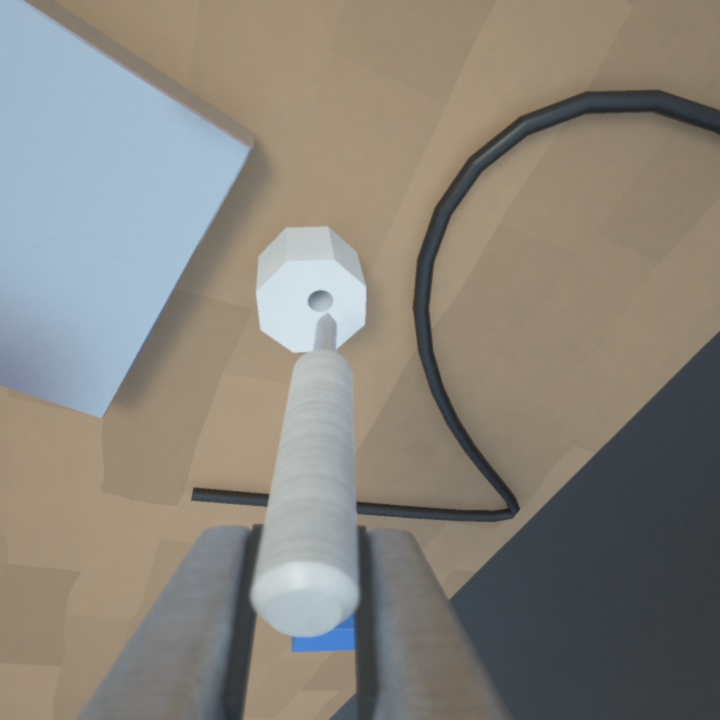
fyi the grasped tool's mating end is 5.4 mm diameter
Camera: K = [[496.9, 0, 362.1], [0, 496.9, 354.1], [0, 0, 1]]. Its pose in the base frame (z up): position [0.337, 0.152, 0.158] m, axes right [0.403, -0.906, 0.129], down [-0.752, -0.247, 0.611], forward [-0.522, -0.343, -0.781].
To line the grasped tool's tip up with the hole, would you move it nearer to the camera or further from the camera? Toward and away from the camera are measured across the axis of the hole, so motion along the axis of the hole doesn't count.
further
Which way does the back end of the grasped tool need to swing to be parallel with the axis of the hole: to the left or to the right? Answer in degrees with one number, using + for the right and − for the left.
5
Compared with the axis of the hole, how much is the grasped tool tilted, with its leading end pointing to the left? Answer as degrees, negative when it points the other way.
-5
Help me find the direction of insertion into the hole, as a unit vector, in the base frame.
[0.00, 0.00, -1.00]
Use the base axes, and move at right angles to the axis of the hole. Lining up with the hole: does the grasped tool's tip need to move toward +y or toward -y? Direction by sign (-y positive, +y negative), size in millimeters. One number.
2
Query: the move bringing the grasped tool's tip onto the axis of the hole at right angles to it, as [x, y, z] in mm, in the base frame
[-8.2, -2.4, 0.0]
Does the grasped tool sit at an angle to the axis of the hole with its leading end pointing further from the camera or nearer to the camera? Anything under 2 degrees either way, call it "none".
further
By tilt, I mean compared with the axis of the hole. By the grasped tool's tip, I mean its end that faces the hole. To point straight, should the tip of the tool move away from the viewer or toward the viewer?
toward
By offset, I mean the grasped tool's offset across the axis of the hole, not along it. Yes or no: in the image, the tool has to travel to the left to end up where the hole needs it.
Yes
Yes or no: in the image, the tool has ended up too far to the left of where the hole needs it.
No
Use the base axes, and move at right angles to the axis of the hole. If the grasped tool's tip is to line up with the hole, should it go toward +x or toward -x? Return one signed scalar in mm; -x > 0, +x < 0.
8
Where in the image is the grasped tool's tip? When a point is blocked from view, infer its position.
x=327, y=313
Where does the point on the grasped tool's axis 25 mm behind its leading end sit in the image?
x=324, y=356
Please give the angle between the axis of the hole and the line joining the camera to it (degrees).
32 degrees
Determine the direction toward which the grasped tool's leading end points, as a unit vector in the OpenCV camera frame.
[-0.03, -0.47, 0.88]
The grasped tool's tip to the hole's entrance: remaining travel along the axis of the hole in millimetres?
20 mm
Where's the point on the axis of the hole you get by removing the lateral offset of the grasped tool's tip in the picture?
x=325, y=339
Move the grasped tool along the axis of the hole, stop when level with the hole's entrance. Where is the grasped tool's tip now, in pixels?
x=322, y=277
